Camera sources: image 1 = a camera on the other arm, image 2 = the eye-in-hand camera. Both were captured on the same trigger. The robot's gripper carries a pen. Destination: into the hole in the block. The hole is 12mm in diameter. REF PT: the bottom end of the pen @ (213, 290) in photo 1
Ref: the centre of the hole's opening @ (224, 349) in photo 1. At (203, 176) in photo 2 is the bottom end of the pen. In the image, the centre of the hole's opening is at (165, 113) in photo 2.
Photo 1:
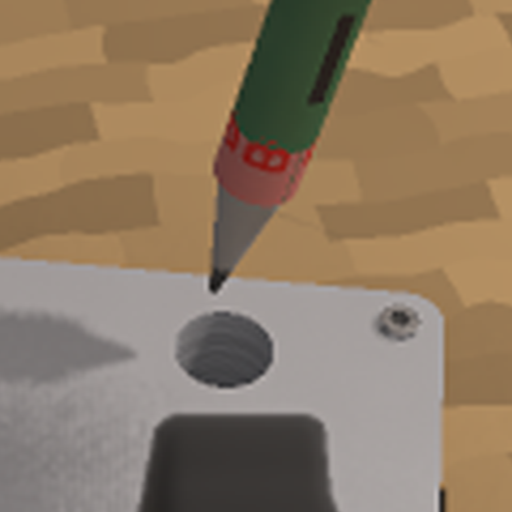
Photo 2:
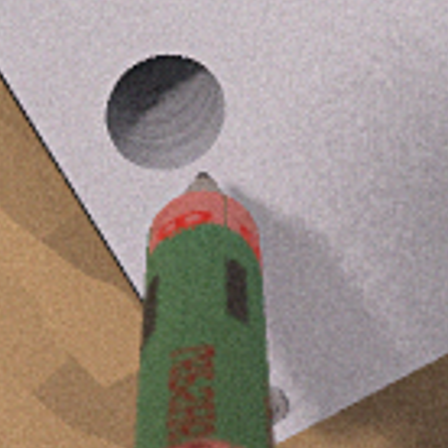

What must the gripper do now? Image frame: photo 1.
Swing the pen's back end 11° left and 6° to the near side, pivoting on its leading end. Shift the pen 2.0 mm right and 0.9 mm to the far side. Then slide it straight in.
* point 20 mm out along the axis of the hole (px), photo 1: (236, 236)
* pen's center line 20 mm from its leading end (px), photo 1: (260, 163)
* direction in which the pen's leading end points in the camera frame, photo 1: [-0.16, 0.63, 0.76]
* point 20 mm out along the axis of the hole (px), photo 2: (200, 204)
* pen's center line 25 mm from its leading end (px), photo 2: (203, 274)
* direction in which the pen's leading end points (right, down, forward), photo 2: [0.00, -0.55, 0.84]
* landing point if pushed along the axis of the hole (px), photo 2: (183, 125)
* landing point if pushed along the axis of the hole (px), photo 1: (206, 353)
